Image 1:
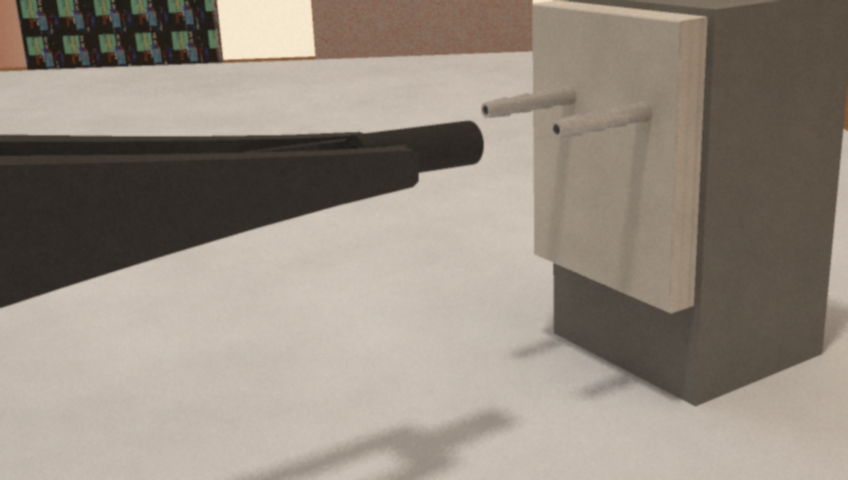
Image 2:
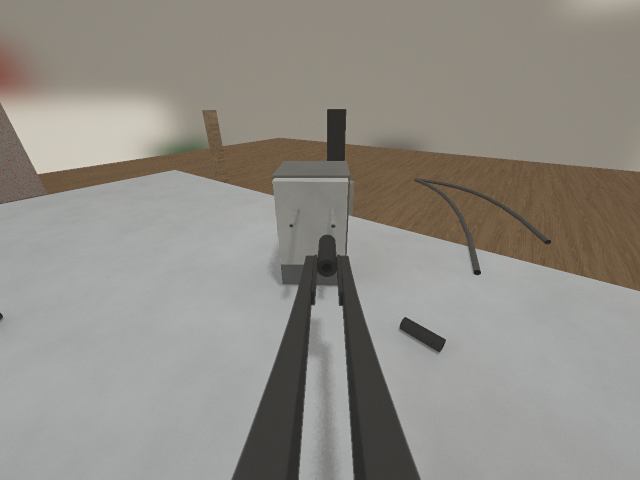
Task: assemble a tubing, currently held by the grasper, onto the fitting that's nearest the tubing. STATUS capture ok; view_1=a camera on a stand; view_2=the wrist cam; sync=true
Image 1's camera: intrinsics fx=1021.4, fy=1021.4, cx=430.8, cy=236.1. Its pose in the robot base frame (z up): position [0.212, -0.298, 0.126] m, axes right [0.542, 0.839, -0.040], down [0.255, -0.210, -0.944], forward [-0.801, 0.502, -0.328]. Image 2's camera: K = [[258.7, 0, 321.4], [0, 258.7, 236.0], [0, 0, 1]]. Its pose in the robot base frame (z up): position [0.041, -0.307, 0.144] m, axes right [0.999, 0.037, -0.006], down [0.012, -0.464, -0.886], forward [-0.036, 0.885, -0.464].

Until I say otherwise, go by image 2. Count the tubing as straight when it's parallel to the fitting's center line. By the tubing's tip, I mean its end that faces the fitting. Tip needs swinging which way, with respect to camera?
Toward the camera.

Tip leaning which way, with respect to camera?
Away from the camera.

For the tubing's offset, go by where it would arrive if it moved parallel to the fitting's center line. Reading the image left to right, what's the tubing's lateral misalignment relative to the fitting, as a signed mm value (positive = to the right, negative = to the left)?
-3.3 mm

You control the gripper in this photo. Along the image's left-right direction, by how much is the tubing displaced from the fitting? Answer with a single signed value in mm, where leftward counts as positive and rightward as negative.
+3.3 mm

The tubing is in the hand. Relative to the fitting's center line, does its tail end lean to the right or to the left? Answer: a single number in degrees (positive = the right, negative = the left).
1

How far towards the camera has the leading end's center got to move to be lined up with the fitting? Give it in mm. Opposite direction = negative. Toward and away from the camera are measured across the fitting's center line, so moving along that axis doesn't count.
0.1
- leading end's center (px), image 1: (471, 142)
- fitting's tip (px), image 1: (556, 129)
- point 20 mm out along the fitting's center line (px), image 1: (481, 144)
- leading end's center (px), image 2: (327, 241)
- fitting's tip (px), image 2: (333, 226)
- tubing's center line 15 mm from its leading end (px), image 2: (327, 254)
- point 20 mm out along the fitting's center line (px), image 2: (333, 241)
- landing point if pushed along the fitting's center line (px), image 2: (327, 226)
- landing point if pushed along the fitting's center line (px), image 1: (546, 127)

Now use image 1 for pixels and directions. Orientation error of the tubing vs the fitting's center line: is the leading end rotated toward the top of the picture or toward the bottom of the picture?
down

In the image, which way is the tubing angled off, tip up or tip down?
Tip down
